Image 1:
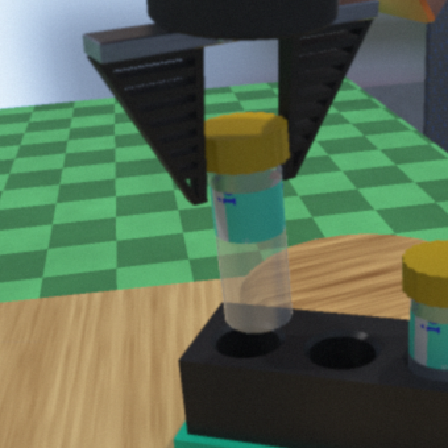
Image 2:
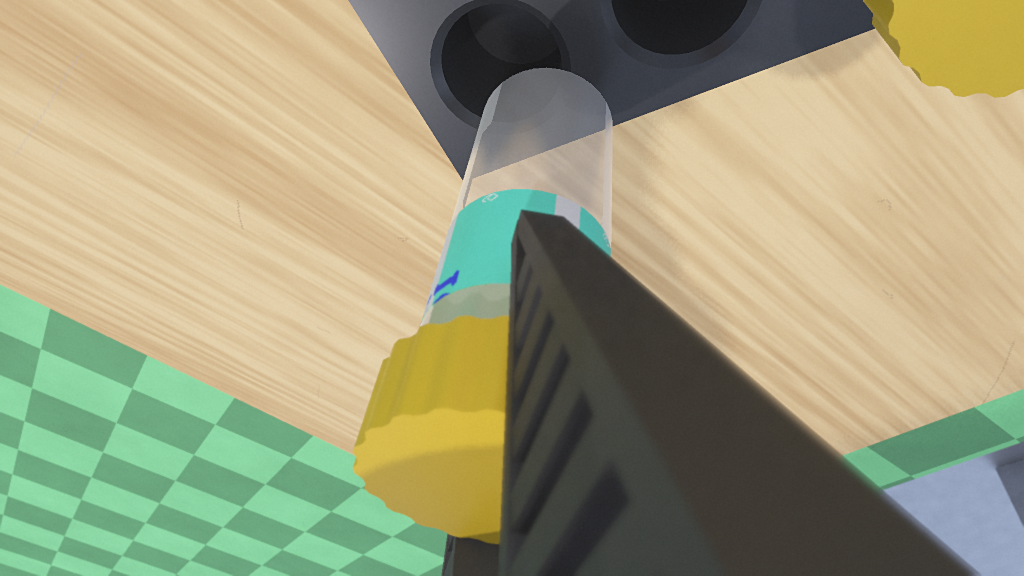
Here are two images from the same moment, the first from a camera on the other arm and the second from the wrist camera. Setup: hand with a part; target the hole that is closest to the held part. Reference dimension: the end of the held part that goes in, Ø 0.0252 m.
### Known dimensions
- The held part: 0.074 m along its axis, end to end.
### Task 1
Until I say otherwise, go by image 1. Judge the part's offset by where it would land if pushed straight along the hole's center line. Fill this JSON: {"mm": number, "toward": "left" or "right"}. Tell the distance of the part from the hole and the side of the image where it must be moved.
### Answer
{"mm": 5.0, "toward": "left"}
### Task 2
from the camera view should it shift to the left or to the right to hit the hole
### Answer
to the left
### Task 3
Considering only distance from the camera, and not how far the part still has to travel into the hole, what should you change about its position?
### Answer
Move it farther from the camera
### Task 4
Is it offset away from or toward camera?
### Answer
Toward
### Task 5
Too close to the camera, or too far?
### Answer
Too close.
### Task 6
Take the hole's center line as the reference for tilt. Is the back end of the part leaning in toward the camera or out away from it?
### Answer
toward
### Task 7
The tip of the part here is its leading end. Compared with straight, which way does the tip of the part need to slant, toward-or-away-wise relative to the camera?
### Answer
Toward the camera
